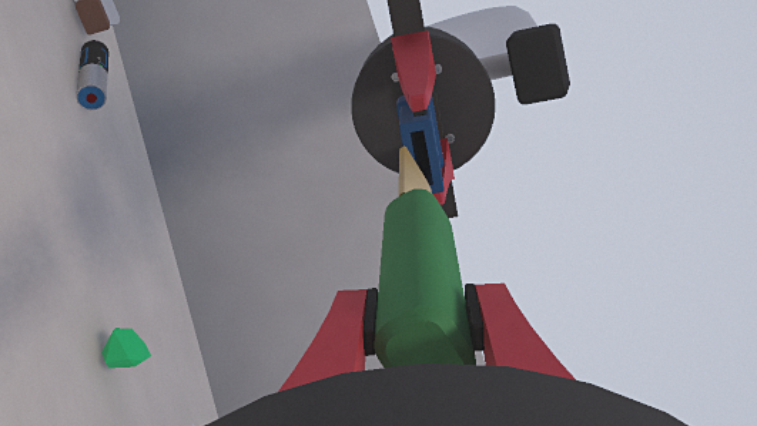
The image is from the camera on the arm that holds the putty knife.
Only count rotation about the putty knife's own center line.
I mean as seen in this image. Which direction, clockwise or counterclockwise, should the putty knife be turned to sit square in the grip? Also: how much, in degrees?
Clockwise, 28°
